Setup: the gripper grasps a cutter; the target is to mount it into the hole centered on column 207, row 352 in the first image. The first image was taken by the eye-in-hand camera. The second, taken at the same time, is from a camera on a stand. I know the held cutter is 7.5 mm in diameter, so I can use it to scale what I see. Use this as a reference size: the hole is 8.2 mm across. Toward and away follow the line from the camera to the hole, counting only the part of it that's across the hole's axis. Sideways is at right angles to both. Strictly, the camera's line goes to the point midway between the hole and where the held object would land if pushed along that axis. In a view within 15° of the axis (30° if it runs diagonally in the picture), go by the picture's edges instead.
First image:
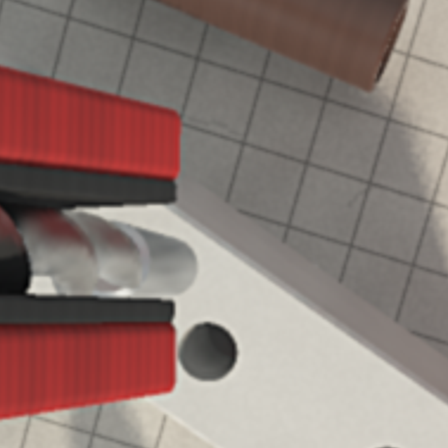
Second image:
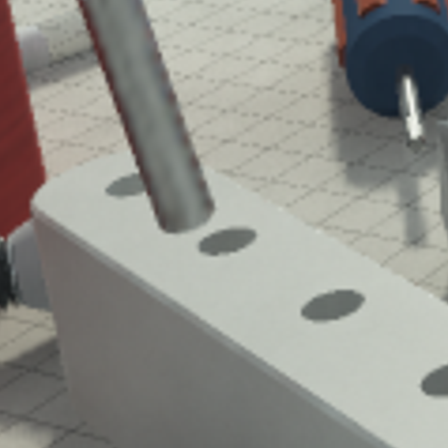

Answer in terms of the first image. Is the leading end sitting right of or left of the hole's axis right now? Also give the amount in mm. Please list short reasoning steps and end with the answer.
Leading end at (168, 266), hole at (207, 352)
Gap along the axis ≈ 9.5 mm
Pushed straight in, it lands at (185, 260)
Its miss has a component of 19.7 px left
Scale that way ≈ 7.45 px/mm
Offset = 19.7 / 7.45 = 2.6 mm
Answer: left, 2.6 mm
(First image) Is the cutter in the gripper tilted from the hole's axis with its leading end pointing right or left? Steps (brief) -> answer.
Leading end at (168, 266)
50 mm back along its center line: (75, 256)
If it were straight, that would be at (22, 318)
The difference has a component of 53.4 px right
At about 12.25 px/mm, that's 53.4 / 12.25 = 4.4 mm
Its back end leans asin(4.4 / 50) = 5° that way, so its leading end points left
Answer: left
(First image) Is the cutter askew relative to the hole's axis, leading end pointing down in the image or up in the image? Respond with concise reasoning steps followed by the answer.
Leading end at (168, 266)
50 mm back along its center line: (75, 256)
If it were straight, that would be at (22, 318)
The difference has a component of 60.9 px up in the image
At about 12.2 px/mm, that's 60.9 / 12.2 = 5.0 mm
Its back end leans asin(5.0 / 50) = 6° that way, so its leading end points down in the image
Answer: down
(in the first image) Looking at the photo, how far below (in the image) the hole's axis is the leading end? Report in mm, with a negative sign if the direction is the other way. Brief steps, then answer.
Leading end at (168, 266), hole at (207, 352)
Gap along the axis ≈ 9.5 mm
Pushed straight in, it lands at (185, 260)
Its miss has a component of 91.3 px up in the image
Scale that way ≈ 7.42 px/mm
Offset = 91.3 / 7.42 = 12.3 mm
Answer: -12.3
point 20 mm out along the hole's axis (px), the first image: (172, 378)
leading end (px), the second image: (189, 221)
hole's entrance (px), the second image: (227, 241)
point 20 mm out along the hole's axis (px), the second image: (202, 110)
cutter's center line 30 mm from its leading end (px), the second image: (118, 26)
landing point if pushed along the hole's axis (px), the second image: (201, 285)
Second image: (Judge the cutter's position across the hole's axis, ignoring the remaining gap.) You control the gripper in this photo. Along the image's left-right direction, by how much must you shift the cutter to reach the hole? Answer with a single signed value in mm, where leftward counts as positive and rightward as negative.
-4.4 mm
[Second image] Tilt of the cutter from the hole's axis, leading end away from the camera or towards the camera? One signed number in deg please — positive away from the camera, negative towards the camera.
2
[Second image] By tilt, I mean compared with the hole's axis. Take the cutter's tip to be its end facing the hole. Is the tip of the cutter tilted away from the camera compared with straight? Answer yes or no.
yes
